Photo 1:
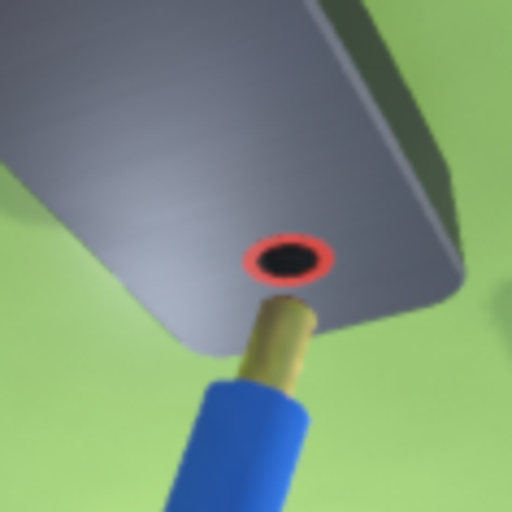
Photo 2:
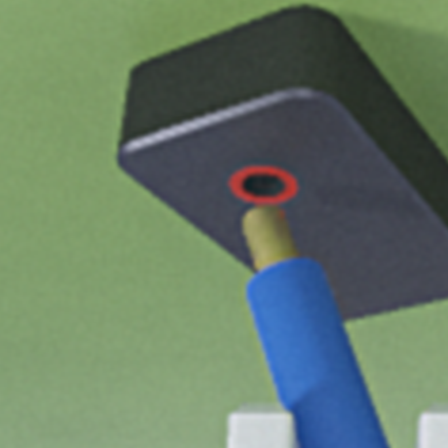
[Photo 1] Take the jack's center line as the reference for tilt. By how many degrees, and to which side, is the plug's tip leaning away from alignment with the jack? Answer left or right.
19 degrees, right
